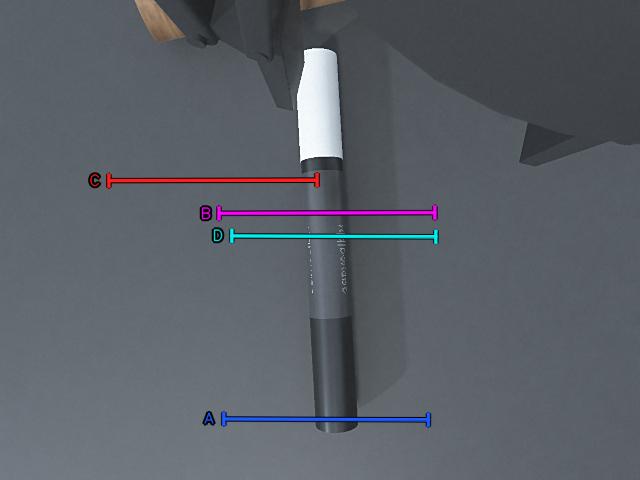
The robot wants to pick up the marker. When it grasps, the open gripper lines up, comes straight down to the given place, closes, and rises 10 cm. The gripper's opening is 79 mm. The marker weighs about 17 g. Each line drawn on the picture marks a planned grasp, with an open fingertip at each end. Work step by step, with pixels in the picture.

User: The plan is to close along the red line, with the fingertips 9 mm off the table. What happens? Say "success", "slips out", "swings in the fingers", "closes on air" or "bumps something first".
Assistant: Open fingertips: (108, 180) and (317, 180)
Way in: a finger hits the marker at (321, 153).
Answer: bumps something first
